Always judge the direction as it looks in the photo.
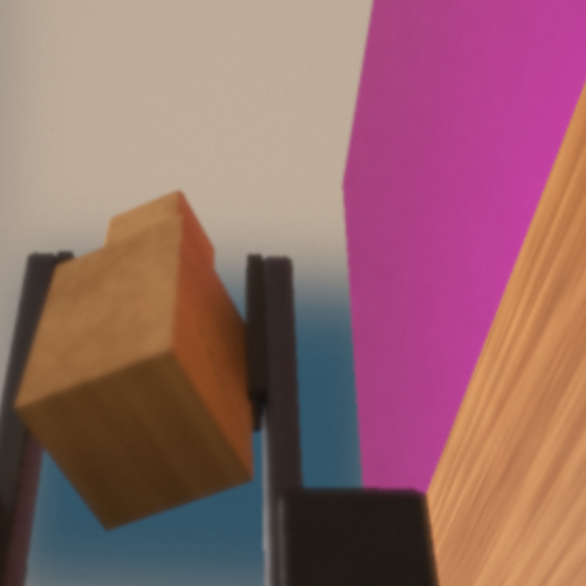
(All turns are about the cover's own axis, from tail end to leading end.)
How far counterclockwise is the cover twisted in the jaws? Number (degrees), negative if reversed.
26.3

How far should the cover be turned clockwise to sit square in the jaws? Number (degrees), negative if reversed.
26.3
